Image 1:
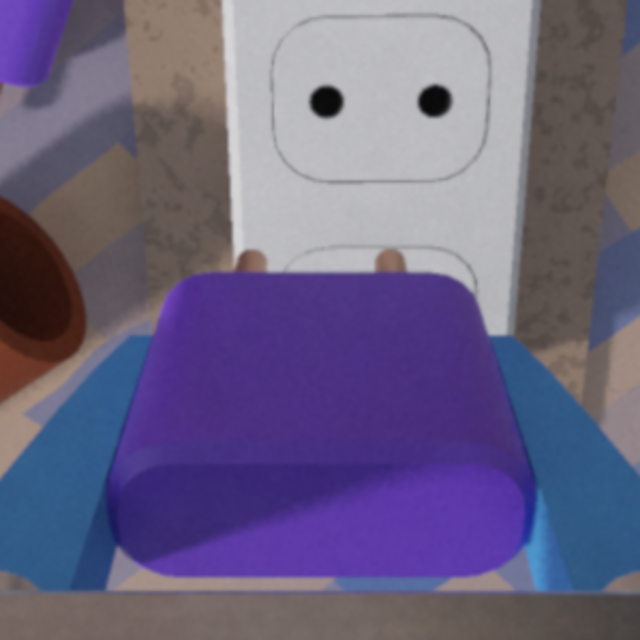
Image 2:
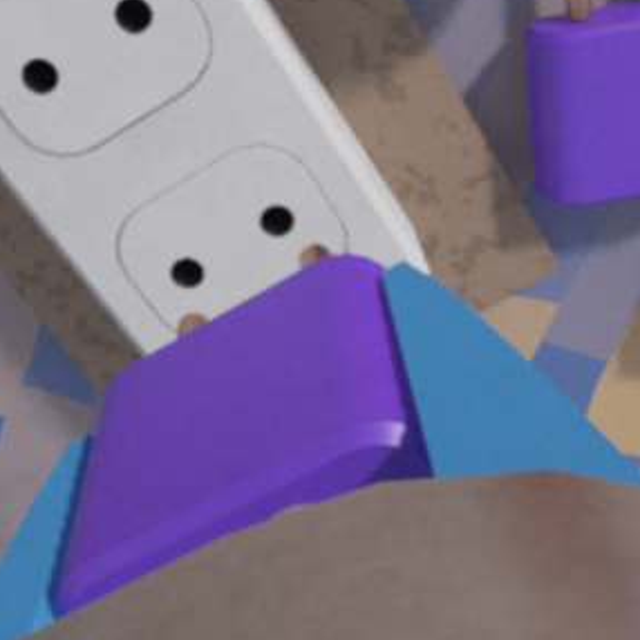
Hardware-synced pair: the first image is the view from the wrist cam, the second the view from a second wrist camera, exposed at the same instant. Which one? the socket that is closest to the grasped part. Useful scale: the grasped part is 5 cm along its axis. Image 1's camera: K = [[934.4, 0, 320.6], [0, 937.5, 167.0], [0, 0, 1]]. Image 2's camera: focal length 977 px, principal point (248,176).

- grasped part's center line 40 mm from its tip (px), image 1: (321,450)
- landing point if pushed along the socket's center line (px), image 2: (252,175)
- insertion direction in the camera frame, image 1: [0.00, -0.37, 0.93]
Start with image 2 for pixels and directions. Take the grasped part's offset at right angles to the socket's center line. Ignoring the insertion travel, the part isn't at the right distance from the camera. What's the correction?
Move it farther from the camera.
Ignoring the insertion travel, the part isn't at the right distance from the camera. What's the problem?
It's too close to the camera.
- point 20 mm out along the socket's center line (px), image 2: (229,302)
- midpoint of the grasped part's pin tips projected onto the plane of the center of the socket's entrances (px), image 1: (321,153)
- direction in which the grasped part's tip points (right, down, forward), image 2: [0.00, -0.37, 0.93]
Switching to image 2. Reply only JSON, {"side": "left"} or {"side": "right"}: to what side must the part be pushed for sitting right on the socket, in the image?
{"side": "left"}
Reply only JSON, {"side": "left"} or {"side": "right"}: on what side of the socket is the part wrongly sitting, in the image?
{"side": "right"}
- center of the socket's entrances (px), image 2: (231,247)
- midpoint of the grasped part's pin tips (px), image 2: (254,291)
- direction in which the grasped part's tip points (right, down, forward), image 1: [0.00, -0.37, 0.93]
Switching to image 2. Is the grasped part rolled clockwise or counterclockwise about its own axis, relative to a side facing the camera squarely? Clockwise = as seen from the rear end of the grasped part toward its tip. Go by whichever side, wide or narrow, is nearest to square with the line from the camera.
counterclockwise
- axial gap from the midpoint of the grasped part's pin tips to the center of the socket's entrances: 42 mm
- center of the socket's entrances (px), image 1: (380,101)
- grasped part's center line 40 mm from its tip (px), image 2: (256,494)
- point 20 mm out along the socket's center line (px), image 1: (388,141)
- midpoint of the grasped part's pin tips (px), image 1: (321,261)
